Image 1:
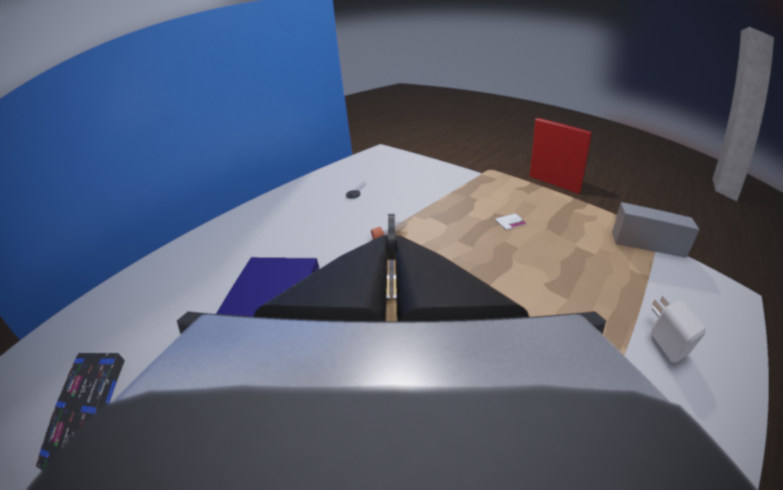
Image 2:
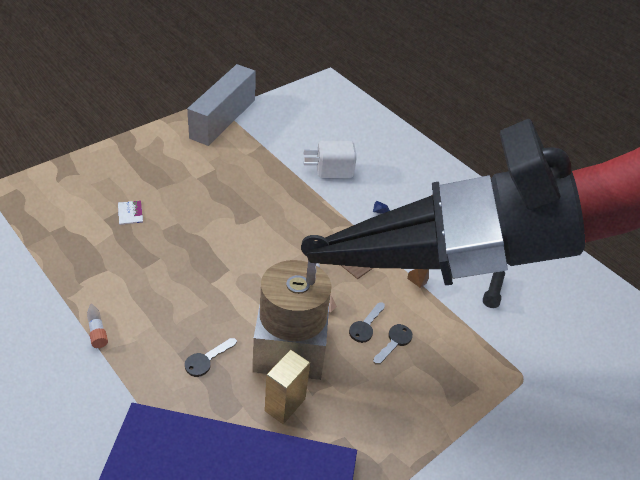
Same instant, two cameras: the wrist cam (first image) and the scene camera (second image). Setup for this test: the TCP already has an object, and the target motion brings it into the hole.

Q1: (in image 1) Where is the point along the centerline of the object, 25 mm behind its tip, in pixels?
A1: (391, 263)
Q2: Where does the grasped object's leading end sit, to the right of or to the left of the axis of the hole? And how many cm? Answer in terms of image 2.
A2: Right, 1.04 cm
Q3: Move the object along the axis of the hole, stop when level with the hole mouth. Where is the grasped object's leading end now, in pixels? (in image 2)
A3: (310, 285)
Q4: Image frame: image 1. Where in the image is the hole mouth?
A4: (391, 286)
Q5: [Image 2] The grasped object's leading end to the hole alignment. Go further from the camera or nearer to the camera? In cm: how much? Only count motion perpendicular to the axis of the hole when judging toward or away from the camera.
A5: Further, 0.01 cm
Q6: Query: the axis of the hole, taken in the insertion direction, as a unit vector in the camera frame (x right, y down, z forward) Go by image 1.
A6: [0.00, 0.80, 0.59]
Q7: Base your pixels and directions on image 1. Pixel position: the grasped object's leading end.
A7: (391, 297)
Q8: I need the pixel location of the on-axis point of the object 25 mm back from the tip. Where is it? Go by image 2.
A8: (313, 262)
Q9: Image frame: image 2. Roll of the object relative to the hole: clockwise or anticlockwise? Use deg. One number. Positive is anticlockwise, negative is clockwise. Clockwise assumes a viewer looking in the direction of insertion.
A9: 0.0
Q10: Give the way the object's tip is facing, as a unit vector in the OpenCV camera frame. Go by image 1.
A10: [0.00, 0.80, 0.59]
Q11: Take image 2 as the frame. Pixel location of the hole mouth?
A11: (298, 283)
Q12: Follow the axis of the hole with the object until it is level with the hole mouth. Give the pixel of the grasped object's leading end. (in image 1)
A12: (391, 298)
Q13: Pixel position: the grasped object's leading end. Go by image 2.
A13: (310, 284)
